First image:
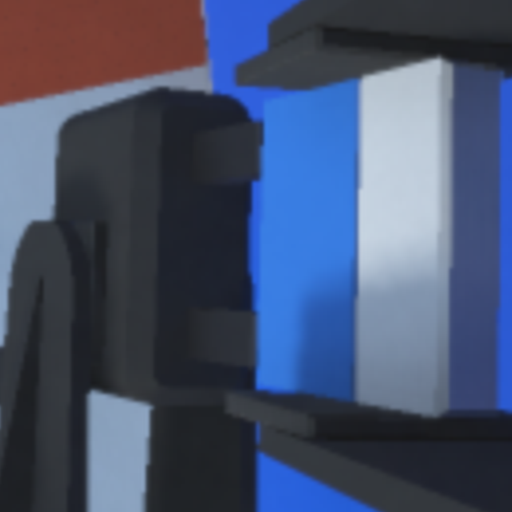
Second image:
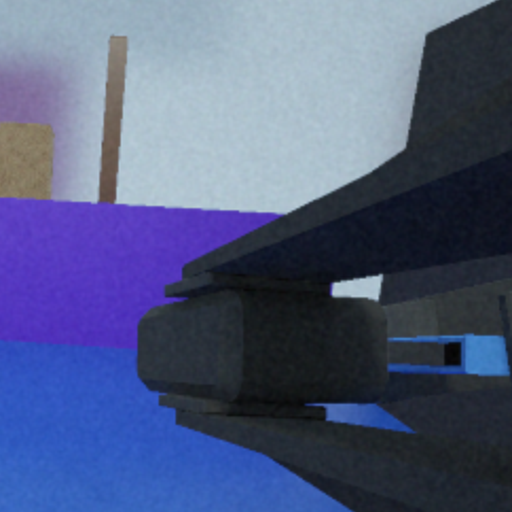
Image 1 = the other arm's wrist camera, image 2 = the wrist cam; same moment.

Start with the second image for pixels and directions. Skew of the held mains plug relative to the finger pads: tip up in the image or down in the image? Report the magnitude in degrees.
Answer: Up, 2°
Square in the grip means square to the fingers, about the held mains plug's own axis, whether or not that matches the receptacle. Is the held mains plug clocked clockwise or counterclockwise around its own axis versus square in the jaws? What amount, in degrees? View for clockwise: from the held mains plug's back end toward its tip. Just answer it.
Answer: 0°
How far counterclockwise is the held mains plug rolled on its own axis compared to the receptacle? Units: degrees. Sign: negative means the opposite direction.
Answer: 0
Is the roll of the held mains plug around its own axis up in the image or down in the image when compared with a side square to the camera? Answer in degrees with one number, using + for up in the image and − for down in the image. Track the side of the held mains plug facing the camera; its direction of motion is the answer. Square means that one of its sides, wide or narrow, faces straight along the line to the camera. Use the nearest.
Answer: 2
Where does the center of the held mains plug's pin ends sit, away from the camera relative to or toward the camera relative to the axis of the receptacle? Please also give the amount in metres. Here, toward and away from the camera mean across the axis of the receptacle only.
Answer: 0.000 m
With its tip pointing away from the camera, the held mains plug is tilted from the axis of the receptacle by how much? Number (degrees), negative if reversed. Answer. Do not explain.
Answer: 0
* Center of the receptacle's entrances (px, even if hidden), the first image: (284,242)
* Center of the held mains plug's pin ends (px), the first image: (270,243)
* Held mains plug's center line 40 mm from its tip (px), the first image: (118,249)
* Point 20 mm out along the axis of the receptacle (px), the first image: (195,245)
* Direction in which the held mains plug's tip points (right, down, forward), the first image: [0.37, -0.06, -0.93]
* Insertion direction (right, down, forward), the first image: [0.37, -0.06, -0.93]
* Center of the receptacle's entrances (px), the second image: (397,355)
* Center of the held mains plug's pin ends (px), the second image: (385,354)
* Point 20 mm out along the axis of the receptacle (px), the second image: (310,352)
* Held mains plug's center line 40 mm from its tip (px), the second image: (203,348)
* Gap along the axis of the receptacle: 0.003 m
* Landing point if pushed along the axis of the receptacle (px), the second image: (397,355)
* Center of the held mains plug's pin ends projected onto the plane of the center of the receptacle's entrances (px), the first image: (285,243)
